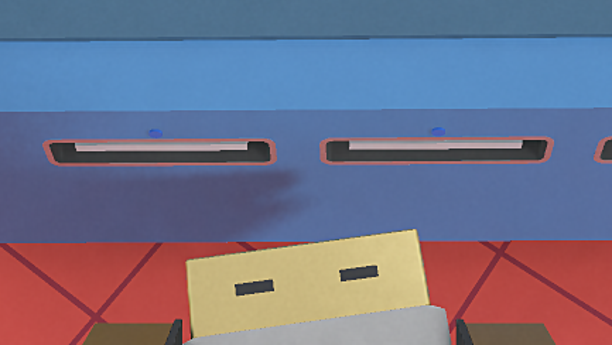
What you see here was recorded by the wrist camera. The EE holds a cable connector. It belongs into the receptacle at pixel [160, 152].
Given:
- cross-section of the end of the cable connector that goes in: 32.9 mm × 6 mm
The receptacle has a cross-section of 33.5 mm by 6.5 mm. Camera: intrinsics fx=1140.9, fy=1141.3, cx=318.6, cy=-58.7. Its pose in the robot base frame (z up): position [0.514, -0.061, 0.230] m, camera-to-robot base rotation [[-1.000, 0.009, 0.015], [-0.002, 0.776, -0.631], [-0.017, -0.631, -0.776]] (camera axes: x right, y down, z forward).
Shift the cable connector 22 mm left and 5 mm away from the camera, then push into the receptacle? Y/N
No. Swing the cable connector's back end 8.8 deg left and 8.1 deg towards the camera, pivoting on its leading end. Then make that move, and slide it straight in.
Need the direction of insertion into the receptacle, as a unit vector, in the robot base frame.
[0.00, -1.00, 0.00]
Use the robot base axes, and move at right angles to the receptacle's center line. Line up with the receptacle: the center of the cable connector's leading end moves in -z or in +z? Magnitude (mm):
2 mm -z
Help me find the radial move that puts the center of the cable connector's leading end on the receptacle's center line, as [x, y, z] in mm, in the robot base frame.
[21.9, 0.0, -2.5]
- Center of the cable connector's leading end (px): x=302, y=249
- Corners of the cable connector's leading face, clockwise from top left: x=184, y=259, x=417, y=227, x=414, y=239, x=187, y=270
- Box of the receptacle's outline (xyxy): [47, 141, 271, 163]
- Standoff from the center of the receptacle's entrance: 17 mm
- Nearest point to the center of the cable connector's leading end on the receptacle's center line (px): x=150, y=257
